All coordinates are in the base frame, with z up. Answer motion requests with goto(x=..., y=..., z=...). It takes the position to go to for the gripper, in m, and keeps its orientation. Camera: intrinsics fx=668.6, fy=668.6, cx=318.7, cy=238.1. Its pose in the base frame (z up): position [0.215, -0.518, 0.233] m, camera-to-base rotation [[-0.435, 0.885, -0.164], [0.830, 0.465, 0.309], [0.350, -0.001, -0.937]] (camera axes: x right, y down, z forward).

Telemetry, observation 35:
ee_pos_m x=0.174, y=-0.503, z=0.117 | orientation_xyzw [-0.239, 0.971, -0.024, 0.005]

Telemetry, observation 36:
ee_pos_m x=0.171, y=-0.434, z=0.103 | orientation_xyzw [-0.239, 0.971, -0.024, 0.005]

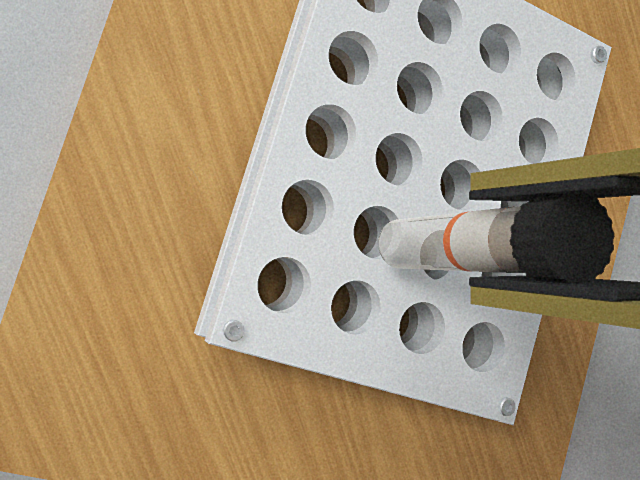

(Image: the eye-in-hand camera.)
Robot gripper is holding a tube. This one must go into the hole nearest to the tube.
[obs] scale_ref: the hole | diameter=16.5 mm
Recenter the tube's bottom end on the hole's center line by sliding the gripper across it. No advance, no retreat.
goto(x=0.168, y=-0.436, z=0.103)

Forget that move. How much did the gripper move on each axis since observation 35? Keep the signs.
x=-0.003, y=0.069, z=-0.014

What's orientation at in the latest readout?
[-0.239, 0.971, -0.024, 0.005]

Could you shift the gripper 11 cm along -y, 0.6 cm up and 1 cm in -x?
goto(x=0.161, y=-0.544, z=0.109)
